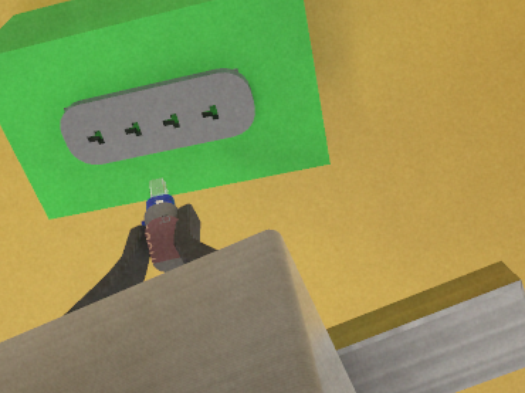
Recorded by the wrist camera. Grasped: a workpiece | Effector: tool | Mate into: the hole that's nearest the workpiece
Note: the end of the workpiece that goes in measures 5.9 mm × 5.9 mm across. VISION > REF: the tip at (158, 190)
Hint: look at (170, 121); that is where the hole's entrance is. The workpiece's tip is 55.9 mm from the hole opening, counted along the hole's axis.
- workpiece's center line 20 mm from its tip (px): (162, 211)
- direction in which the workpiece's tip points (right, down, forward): [-0.14, -0.30, 0.94]
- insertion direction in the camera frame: [0.02, -0.55, 0.83]
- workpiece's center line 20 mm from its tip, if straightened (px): (152, 227)
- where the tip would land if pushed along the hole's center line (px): (171, 115)
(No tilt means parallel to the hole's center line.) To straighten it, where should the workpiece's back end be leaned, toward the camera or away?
It should be leaned away from the camera.
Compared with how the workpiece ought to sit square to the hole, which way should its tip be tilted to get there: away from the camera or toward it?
Toward it
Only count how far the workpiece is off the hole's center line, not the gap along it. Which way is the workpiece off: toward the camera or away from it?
Toward the camera, 3.3 mm.
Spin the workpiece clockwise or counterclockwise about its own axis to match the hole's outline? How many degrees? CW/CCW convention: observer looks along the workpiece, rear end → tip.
Can't tell exactly from this view: somewhere between 11° clockwise and 17° counterclockwise. A closer look or another angle would help.
